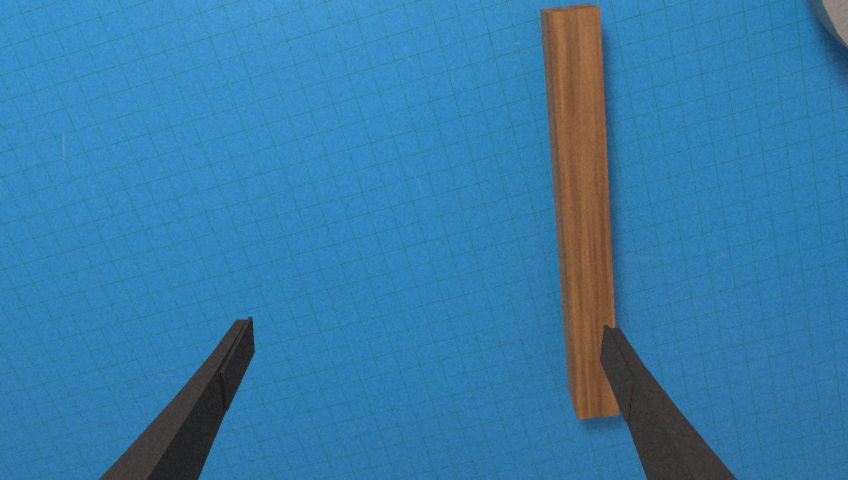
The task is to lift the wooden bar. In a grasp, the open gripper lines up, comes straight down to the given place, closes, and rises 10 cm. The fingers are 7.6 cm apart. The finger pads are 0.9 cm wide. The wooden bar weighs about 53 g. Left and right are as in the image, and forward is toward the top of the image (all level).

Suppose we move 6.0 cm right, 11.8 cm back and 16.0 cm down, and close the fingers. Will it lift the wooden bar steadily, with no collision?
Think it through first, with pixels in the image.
Open fingertips: (476, 398) and (637, 402)
Their height above the table: 1.5 cm
Way in: clear.
The fingers overlap it by 0.9 cm from their tips.
Width at the pads: 2.0 cm
Once gripped, the pads press on it head-on.
Weight: about 53 g
Center of mass: (581, 224), 8.9 cm horizontally from the middle of where it's gripped
The pads can hold that.
Answer: Yes
